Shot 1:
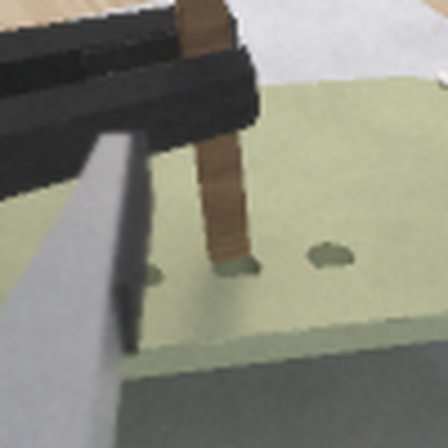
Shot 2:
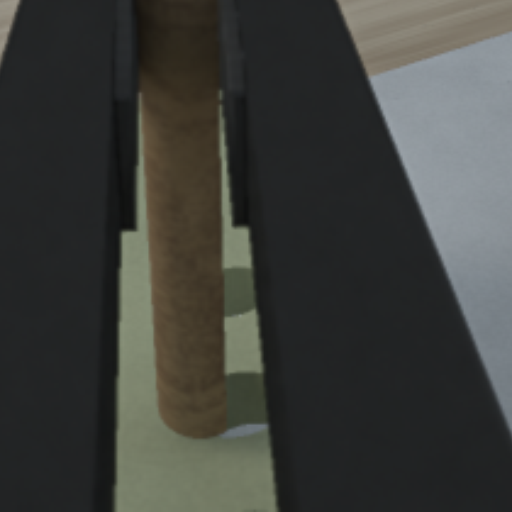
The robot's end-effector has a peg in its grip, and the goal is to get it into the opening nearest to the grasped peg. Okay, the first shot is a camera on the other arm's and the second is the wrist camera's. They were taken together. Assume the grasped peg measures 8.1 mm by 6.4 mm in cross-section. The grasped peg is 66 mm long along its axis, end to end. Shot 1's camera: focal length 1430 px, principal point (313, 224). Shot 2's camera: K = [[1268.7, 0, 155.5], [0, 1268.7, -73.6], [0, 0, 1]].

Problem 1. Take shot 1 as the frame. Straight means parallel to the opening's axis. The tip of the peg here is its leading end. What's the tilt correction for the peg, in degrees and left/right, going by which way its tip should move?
8° left
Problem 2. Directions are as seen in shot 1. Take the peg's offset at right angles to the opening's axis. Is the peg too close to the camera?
No.
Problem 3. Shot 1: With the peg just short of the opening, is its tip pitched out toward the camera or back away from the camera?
Back away from the camera
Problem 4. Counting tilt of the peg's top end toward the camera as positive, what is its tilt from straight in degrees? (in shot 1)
12°
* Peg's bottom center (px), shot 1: (229, 251)
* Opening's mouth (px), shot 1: (236, 267)
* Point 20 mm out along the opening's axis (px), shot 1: (244, 177)
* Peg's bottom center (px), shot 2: (200, 403)
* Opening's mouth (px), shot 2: (237, 403)
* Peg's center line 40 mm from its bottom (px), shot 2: (188, 50)
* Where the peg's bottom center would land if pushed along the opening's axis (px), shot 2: (202, 413)
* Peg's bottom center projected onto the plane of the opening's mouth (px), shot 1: (228, 256)
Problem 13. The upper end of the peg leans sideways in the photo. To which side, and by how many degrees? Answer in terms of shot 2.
Right, 8°
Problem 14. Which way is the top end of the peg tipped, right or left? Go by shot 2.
It's tipped right.
